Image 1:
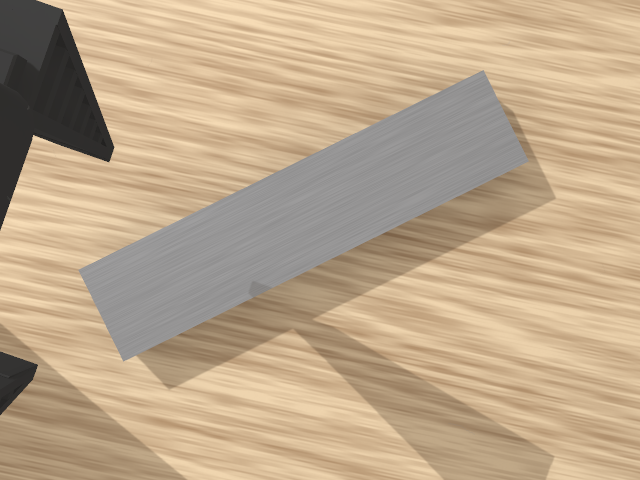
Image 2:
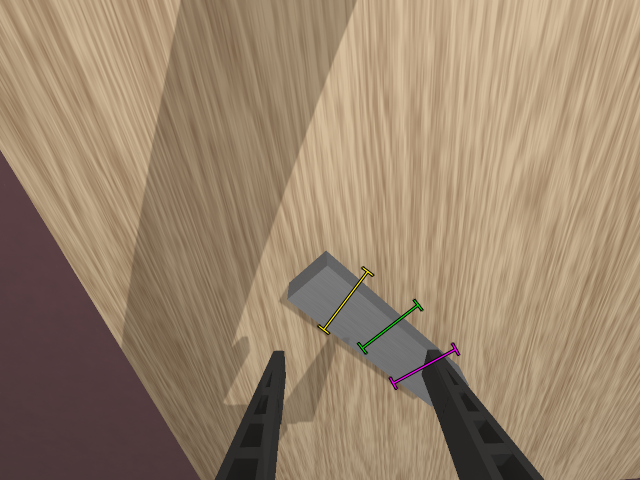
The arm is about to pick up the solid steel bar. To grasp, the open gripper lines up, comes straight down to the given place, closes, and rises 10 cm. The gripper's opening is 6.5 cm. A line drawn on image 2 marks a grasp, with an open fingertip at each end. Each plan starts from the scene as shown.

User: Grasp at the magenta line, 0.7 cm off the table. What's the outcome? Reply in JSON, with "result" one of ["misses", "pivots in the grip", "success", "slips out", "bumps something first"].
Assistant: {"result": "pivots in the grip"}

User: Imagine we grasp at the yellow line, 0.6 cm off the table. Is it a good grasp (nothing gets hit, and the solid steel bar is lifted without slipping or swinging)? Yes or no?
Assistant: No
